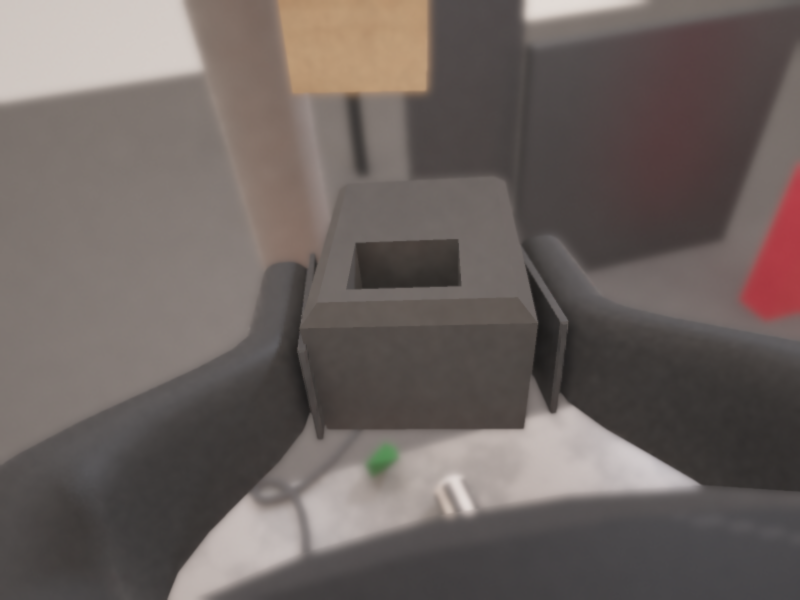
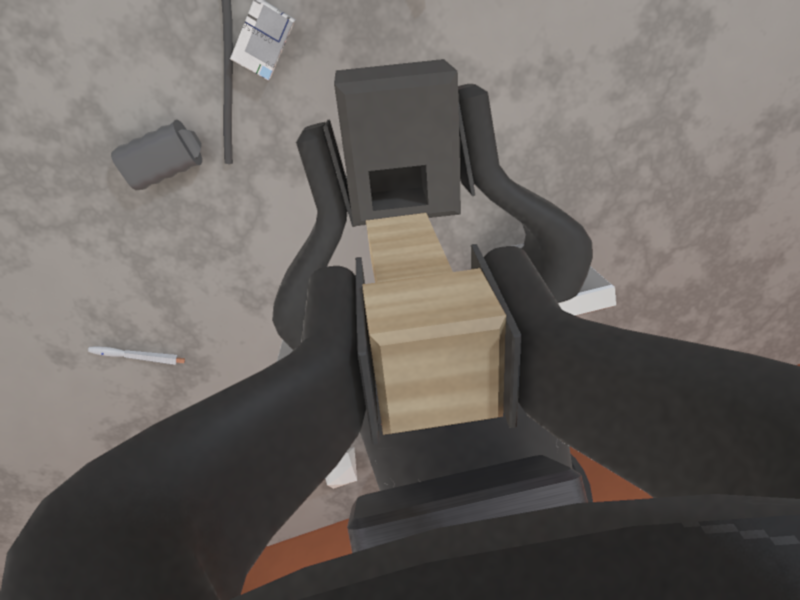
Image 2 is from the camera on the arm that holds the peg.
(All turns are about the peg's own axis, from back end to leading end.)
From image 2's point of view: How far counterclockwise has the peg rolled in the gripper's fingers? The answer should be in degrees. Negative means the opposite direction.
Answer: 0.0
